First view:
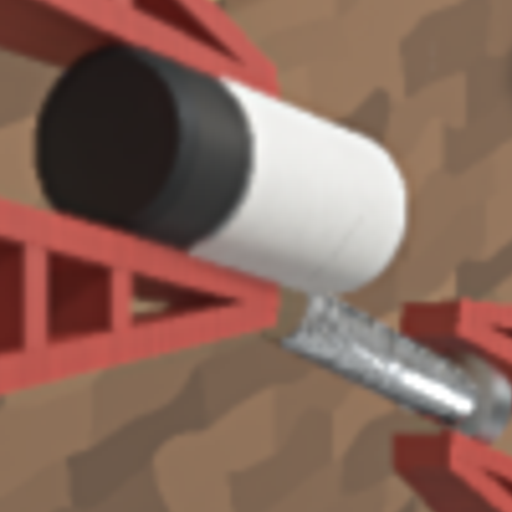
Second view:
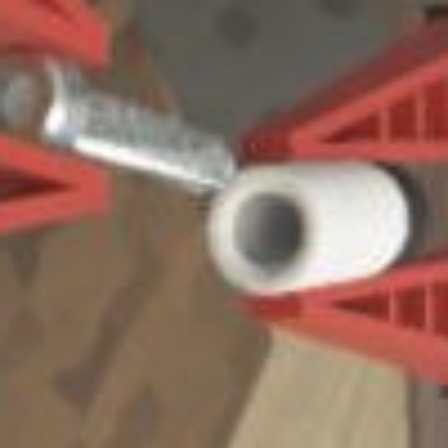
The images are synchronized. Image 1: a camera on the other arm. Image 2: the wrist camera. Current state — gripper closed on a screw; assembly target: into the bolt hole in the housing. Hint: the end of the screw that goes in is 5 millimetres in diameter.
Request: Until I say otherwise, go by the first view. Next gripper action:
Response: Tilt the screw's rear end 8° toward the top of the picture and 4° away from the viewer, pivoting on its tip. Move the screw 7.0 mm toward the top of the picture and 2.4 mm toward the viewer. Then guide it straight in.
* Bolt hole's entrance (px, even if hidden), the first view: (334, 214)
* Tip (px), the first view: (279, 306)
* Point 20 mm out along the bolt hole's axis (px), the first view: (451, 254)
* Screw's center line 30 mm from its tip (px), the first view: (459, 402)
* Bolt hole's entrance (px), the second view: (262, 230)
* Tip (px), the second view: (208, 163)
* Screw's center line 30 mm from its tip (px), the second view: (29, 104)
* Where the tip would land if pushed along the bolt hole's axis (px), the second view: (211, 163)
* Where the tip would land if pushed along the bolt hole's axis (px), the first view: (276, 305)
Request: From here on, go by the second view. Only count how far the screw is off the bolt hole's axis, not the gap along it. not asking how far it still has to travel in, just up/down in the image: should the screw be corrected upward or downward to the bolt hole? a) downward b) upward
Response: a
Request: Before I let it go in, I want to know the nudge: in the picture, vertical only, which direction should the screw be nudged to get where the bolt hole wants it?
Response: Down
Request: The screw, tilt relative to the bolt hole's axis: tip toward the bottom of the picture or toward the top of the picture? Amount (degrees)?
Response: Down, 9°
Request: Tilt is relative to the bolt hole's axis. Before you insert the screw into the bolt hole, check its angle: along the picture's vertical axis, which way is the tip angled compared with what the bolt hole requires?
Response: Down
